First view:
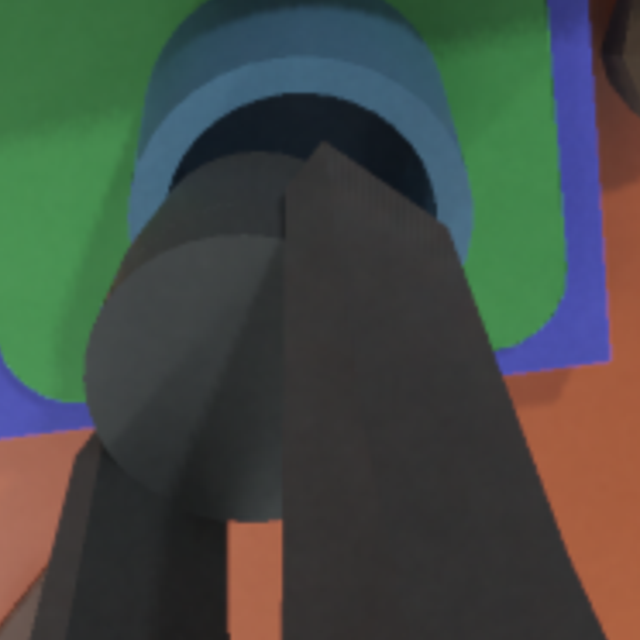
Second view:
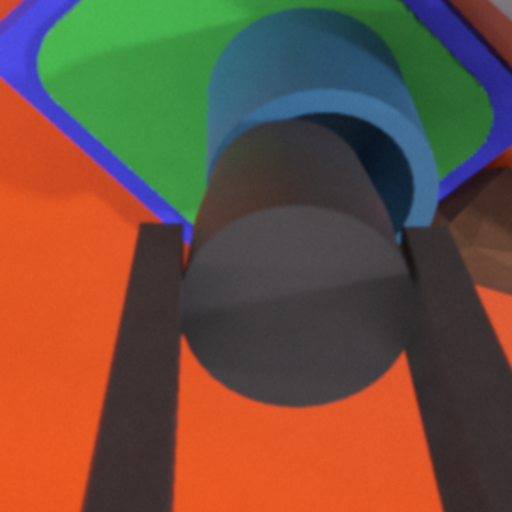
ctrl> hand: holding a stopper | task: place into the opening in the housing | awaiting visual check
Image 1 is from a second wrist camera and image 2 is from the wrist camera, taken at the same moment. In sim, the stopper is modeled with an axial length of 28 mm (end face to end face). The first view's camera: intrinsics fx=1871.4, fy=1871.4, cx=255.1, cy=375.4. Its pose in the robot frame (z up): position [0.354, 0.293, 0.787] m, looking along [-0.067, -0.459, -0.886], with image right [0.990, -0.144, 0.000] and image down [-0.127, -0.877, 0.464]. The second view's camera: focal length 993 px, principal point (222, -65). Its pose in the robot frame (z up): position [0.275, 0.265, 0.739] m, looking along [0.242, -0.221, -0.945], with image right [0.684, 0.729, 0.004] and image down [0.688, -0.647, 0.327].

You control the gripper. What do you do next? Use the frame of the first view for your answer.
Tilt the stopper's tail end 3 degrees right, pivoting on its leading end. Shift the stopper 4.2 mm right and 3.4 mm closer to the camera. Then slide it straight in.
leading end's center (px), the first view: (260, 258)
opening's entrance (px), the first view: (300, 222)
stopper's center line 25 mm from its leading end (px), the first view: (246, 369)
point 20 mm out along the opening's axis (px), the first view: (305, 307)
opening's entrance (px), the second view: (322, 193)
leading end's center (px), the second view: (287, 189)
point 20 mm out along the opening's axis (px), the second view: (337, 280)
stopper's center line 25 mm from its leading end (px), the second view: (295, 295)
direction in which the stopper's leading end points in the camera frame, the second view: [0.02, -0.29, 0.96]
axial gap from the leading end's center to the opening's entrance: 0.8 mm
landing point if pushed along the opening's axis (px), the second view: (287, 186)
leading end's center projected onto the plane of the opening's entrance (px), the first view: (260, 255)
